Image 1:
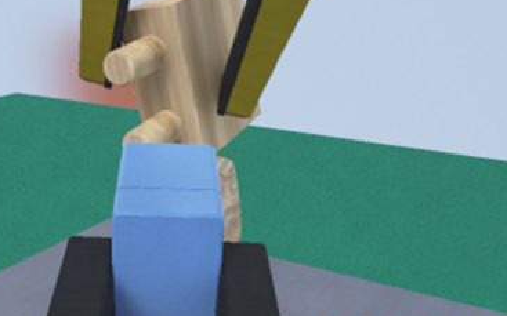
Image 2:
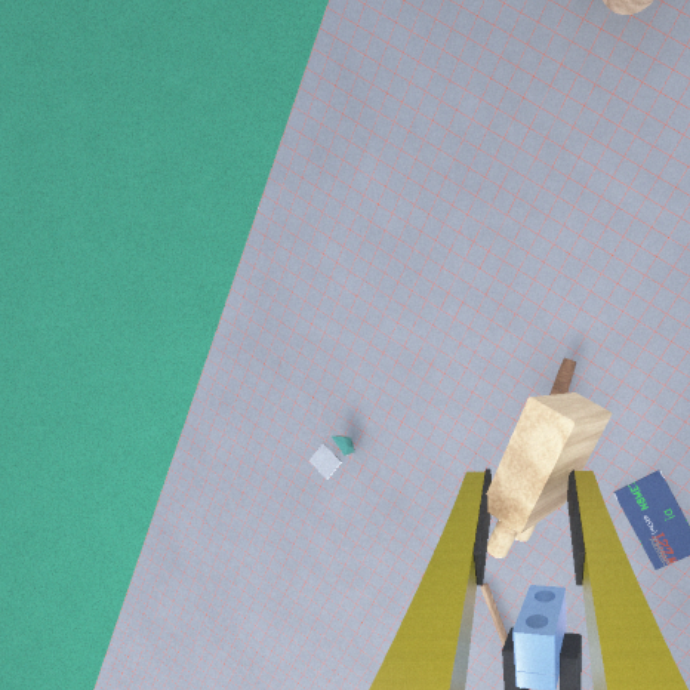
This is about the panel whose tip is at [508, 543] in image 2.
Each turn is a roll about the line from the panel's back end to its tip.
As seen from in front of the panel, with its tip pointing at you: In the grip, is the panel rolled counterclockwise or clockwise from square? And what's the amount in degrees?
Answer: Counterclockwise, 28°

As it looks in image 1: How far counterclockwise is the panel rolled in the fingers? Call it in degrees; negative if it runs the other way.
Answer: 28
